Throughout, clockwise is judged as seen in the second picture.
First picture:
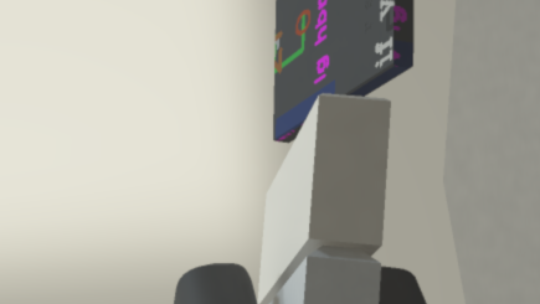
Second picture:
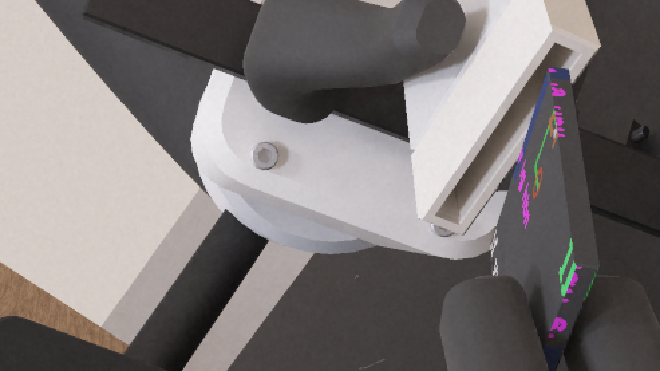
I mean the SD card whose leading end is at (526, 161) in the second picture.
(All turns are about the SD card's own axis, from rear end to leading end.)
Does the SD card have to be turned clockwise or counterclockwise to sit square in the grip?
counterclockwise
